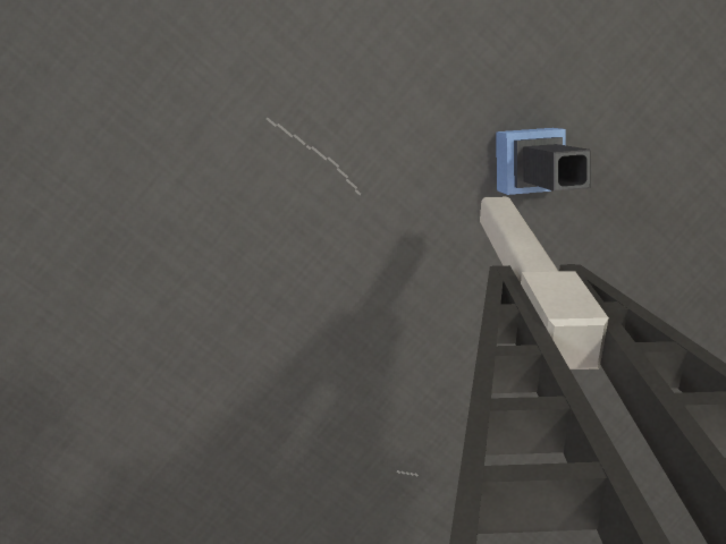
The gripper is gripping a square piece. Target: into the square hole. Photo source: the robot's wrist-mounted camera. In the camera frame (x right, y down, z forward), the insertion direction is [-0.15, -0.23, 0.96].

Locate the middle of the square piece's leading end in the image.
[495, 210]
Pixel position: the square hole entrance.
[572, 170]
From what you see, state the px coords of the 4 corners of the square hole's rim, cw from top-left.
[558, 156], [587, 154], [586, 184], [558, 186]
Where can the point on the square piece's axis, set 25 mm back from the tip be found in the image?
[516, 247]
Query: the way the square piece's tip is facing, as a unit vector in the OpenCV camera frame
[-0.06, -0.44, 0.90]
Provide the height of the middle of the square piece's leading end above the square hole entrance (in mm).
8
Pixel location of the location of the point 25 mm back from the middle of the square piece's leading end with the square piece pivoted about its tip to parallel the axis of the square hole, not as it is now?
[527, 226]
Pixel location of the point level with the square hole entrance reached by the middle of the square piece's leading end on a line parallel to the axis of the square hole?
[486, 206]
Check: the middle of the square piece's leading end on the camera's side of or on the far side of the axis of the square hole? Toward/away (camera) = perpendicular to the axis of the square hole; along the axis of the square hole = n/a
camera's side
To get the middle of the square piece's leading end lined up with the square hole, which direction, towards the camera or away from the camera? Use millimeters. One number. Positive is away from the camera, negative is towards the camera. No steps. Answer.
21
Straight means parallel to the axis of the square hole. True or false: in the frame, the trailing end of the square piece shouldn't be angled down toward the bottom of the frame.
True
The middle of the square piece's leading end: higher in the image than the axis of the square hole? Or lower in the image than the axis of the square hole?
lower
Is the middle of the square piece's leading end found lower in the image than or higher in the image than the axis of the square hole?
lower
